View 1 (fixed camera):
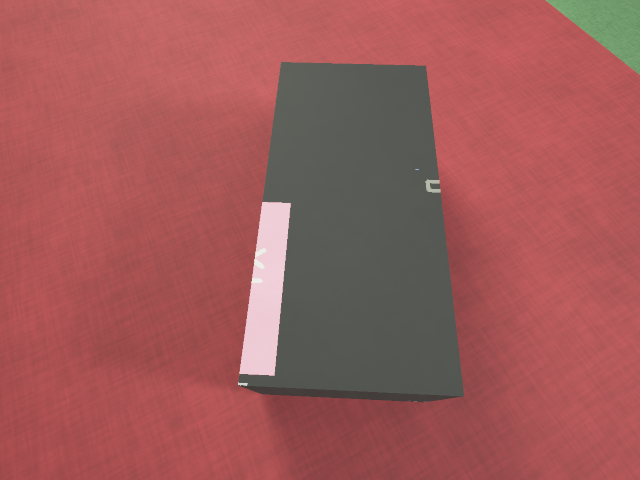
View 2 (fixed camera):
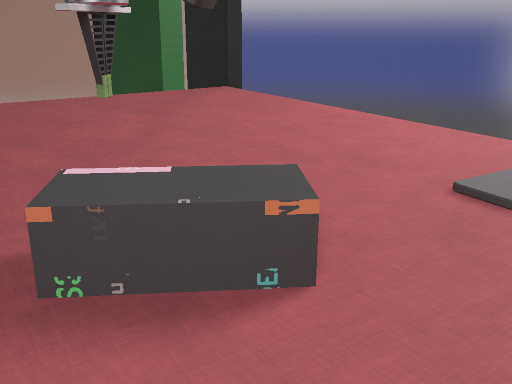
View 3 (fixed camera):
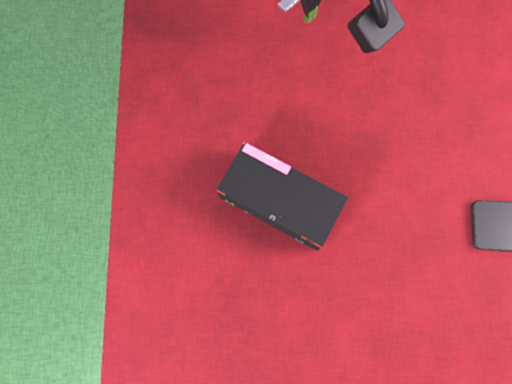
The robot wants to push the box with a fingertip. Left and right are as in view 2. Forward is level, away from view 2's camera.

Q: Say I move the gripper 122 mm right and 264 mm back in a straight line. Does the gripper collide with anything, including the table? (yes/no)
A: no
